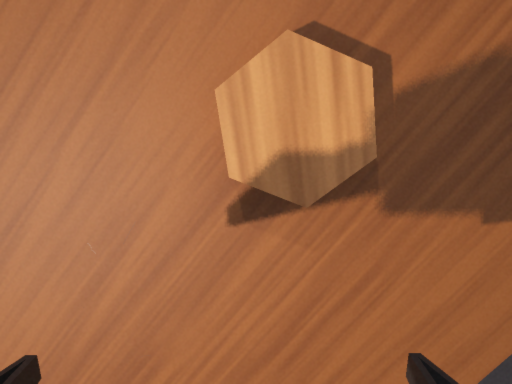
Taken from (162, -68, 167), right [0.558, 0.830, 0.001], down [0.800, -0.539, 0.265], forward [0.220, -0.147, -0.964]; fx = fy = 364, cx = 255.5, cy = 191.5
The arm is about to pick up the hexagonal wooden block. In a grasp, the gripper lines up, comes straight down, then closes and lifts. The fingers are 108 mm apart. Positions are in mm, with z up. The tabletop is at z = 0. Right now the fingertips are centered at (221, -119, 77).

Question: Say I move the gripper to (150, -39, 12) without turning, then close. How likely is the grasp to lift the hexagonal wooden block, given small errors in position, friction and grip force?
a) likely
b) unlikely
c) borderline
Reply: b

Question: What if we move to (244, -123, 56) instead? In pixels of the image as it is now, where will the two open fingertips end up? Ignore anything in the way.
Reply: (107, 373) and (403, 372)
